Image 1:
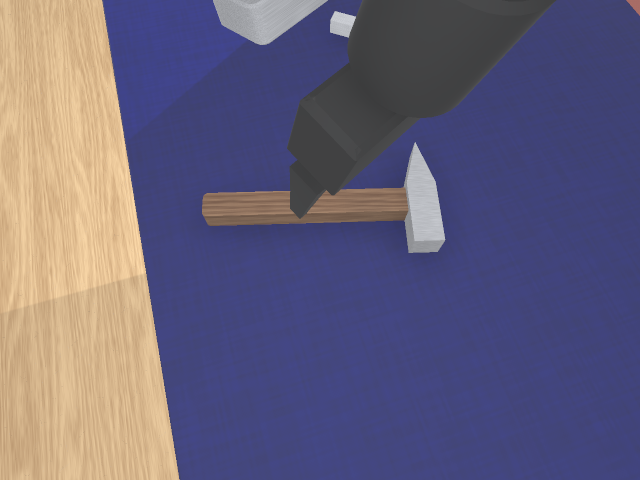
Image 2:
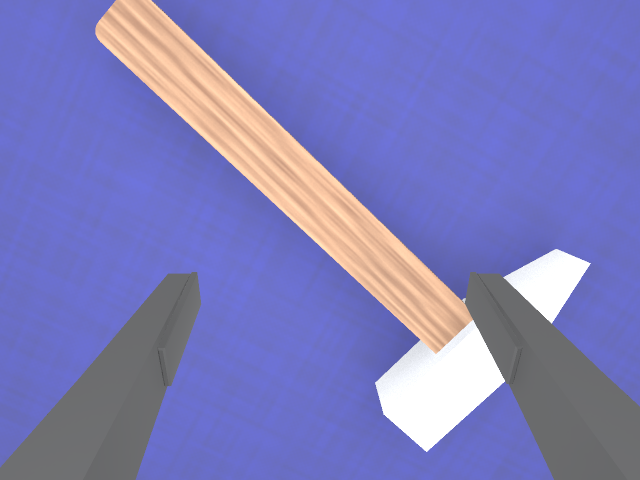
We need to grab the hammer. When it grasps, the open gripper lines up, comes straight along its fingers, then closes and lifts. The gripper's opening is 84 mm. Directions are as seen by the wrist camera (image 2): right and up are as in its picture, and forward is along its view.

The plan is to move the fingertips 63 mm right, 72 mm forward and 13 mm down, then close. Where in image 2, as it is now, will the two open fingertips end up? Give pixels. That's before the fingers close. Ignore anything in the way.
(374, 299) and (553, 299)

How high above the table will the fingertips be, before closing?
16 mm

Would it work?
No

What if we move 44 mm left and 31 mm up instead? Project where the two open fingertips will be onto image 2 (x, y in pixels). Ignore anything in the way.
(59, 190) and (329, 191)

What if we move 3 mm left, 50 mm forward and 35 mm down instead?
(223, 359) and (423, 358)
